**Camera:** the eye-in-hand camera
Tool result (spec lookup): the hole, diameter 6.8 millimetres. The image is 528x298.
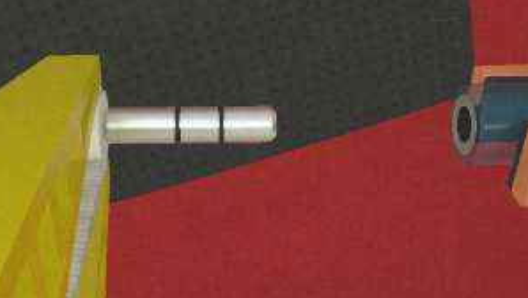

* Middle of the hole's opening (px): (464, 124)
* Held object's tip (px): (275, 123)
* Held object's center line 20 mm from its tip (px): (160, 125)
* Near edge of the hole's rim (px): (471, 124)
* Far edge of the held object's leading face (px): (273, 124)
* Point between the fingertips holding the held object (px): (80, 120)
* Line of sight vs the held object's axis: 83°
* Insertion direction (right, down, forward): [1.00, -0.01, -0.04]
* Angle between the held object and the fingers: 90°
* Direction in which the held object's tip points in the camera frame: [1.00, -0.01, -0.04]
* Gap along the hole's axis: 35.3 mm
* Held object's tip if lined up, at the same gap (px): (275, 127)
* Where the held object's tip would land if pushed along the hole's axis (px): (461, 121)
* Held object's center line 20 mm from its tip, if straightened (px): (160, 125)

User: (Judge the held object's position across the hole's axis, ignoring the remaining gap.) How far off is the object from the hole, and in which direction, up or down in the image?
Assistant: 0.7 mm up

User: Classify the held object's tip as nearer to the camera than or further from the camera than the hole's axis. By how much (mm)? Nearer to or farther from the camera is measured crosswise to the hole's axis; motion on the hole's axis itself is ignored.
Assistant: Further, 1.0 mm
